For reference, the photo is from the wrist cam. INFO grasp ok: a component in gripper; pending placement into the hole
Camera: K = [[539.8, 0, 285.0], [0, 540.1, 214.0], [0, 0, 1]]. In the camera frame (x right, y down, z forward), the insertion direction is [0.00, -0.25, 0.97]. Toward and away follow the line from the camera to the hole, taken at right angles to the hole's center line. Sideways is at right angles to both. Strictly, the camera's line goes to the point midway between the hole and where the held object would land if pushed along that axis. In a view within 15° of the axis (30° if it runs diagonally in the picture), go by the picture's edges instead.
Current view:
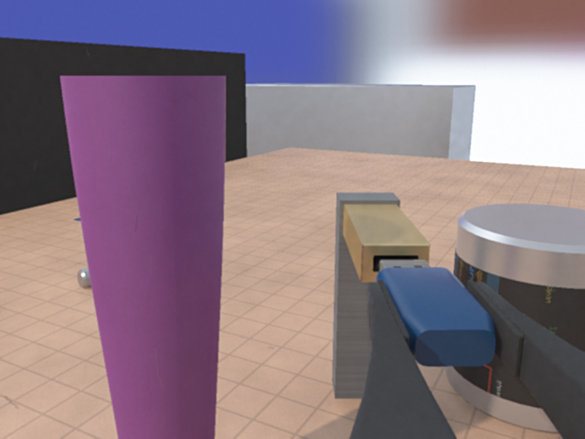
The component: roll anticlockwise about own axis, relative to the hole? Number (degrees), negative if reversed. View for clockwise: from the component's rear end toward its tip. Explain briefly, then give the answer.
Across its tip, its midline runs from (379, 267) to (425, 267)
Matched to the hole, that would run from (379, 267) to (425, 267)
So it's rolled about 0°
=> 0
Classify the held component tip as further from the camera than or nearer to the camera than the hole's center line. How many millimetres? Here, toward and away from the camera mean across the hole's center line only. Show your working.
Tip at (402, 267), hole at (395, 263)
Gap along the axis ≈ 5.1 mm
Pushed straight in, it lands at (398, 261)
Its miss has a component of 0.6 px nearer to the camera
Scale that way ≈ 3.46 px/mm
Offset = 0.6 / 3.46 = 0.2 mm
=> 0.2 mm nearer
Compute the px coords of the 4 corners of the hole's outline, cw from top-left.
(373, 255), (418, 255), (417, 271), (372, 271)
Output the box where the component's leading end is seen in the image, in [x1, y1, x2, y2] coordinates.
[379, 259, 425, 276]
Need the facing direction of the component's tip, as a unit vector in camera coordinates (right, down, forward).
[-0.02, -0.25, 0.97]
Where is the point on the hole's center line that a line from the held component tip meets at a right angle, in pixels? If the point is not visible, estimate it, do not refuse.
(399, 270)
